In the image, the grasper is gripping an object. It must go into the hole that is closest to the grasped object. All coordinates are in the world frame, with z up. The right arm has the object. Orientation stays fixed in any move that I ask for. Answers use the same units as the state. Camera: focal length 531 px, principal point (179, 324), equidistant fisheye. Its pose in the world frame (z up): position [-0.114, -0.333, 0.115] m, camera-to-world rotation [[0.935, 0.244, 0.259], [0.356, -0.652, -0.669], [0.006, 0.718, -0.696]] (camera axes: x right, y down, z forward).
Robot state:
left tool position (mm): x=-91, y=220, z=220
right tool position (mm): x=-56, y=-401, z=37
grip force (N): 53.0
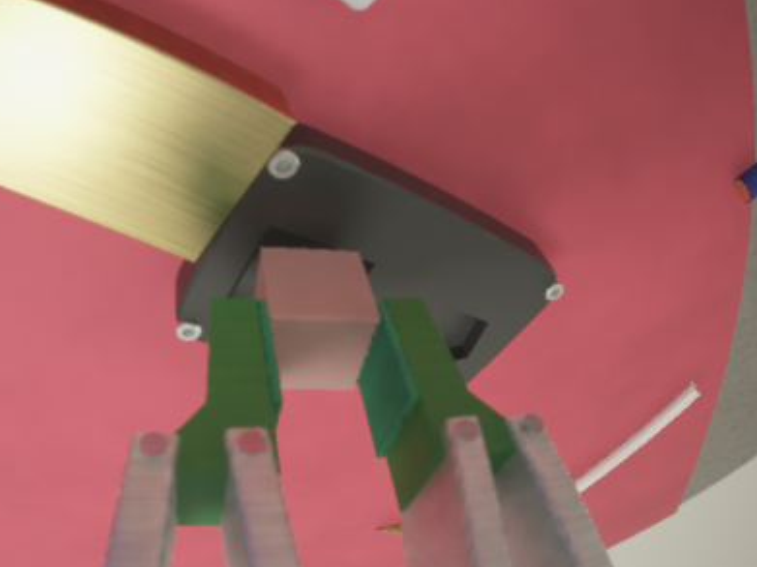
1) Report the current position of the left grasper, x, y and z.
x=-91, y=220, z=220
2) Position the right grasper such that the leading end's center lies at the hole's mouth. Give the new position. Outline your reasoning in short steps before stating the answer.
Now at x=-56, y=-401, z=37
Move by x=2, y=-5, z=-5
x: -56 + 2 = -54
y: -401 - 5 = -406
z: 37 - 5 = 32
Answer: x=-54, y=-406, z=32
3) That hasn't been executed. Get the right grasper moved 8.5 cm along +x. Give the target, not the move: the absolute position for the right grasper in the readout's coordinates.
x=29, y=-401, z=37
